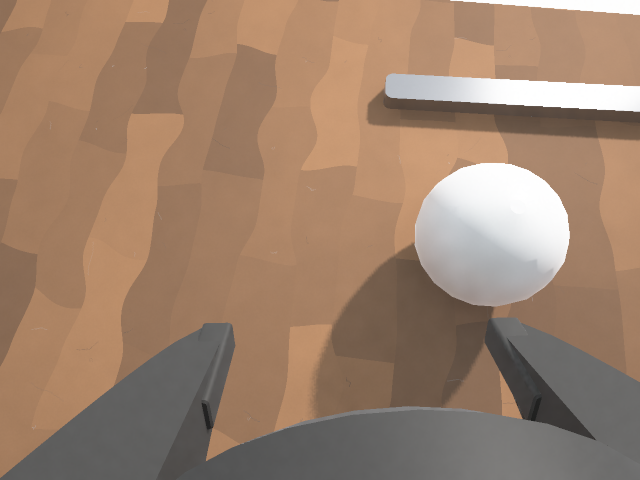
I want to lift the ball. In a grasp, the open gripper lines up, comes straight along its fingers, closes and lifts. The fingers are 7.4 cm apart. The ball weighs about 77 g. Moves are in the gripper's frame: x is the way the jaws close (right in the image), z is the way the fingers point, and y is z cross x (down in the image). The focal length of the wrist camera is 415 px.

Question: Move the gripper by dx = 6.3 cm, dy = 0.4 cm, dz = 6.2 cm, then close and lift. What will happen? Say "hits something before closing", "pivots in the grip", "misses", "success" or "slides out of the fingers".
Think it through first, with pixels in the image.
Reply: Open fingertips: (407, 246) and (579, 242)
Their height above the table: 3.5 cm
Way in: clear.
The fingers overlap it by 2.5 cm from their tips.
Width at the pads: 6.0 cm
Once gripped, the pads press on it about 15° from head-on.
Weight: about 77 g
Center of mass: (487, 234)
The pads can hold that.
Answer: success

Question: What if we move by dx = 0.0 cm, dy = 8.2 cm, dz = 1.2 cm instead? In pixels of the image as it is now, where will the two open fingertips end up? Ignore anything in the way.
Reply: (262, 474) and (443, 471)

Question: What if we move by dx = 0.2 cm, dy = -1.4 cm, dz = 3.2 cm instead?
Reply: (251, 242) and (464, 238)

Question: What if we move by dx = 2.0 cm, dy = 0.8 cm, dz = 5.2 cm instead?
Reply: (308, 267) and (487, 264)
